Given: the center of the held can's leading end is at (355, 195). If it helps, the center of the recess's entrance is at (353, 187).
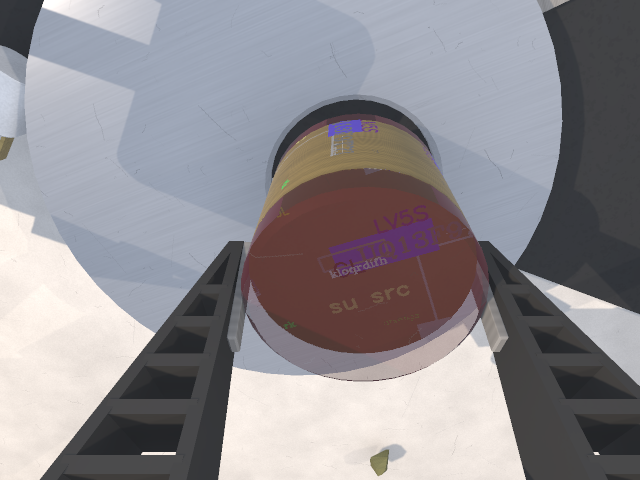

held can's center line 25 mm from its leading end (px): (357, 227)
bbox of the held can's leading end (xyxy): [278, 118, 433, 258]
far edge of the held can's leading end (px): (369, 257)
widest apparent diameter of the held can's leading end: 154 px
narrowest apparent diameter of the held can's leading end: 139 px
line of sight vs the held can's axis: 26°
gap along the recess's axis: 7.6 mm
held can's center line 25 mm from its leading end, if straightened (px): (361, 221)
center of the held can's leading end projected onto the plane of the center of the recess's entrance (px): (353, 188)
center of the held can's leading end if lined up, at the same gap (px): (355, 194)
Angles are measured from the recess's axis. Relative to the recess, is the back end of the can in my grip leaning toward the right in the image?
No
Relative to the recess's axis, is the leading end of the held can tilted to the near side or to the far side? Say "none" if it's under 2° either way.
near side
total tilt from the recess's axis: 6°
